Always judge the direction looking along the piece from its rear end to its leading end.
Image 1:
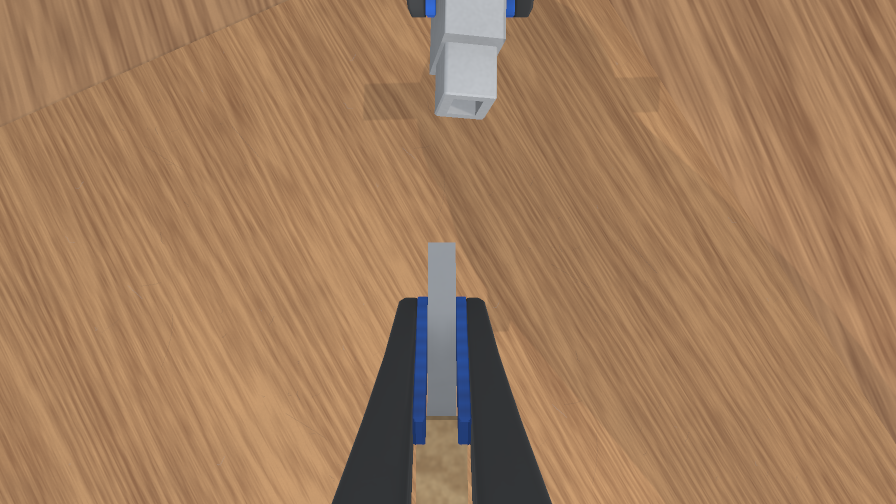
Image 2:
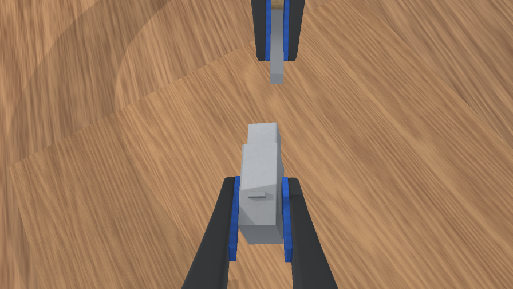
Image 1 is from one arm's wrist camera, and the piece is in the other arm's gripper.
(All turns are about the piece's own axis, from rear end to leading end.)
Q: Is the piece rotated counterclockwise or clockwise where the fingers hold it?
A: counterclockwise
